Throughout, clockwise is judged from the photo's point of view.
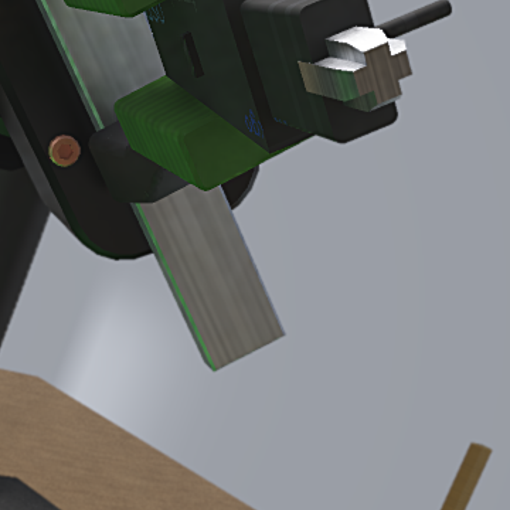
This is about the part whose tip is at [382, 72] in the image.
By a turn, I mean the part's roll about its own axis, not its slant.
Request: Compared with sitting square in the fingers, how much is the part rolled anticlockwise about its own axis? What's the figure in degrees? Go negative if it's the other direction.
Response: -5
